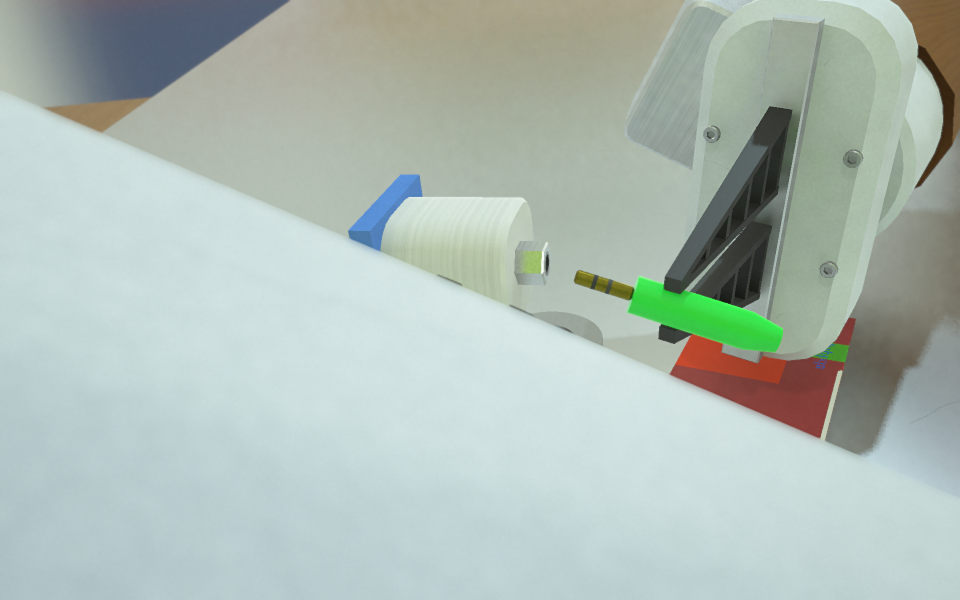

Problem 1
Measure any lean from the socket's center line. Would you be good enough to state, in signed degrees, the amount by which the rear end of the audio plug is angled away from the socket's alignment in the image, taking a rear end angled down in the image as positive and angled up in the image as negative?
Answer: +16°
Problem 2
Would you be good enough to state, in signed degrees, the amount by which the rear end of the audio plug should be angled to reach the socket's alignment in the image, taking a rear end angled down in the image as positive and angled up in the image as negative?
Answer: -16°
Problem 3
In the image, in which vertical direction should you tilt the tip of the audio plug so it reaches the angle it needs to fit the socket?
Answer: Down
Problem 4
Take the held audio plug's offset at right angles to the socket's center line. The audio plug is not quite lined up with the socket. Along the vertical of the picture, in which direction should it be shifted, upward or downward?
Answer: Upward
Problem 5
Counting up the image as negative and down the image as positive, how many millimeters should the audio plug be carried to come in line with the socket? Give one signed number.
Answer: -3 mm
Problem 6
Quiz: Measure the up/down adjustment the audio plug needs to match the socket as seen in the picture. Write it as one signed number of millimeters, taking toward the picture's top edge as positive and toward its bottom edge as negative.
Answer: +3 mm
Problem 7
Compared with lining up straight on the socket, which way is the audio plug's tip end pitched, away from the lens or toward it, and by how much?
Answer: Toward the lens, 9°
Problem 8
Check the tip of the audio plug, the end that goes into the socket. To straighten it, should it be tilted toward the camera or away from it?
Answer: Away from it
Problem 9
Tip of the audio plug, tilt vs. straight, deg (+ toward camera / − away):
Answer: 9°
